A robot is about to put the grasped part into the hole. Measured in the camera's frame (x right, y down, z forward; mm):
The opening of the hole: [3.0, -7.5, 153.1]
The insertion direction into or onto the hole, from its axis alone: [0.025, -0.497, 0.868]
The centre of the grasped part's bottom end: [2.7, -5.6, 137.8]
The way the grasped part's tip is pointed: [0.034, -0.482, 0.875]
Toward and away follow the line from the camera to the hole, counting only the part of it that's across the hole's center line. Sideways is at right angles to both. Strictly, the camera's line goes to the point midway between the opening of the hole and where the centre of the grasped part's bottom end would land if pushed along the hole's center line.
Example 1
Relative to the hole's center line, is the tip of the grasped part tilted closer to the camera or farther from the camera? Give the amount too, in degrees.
farther, 1°
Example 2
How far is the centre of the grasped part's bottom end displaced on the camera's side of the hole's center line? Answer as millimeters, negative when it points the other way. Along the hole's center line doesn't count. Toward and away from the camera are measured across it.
6
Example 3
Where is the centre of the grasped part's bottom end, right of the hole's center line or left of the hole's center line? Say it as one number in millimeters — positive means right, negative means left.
0
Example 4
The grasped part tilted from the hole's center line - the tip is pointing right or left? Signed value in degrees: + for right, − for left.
0
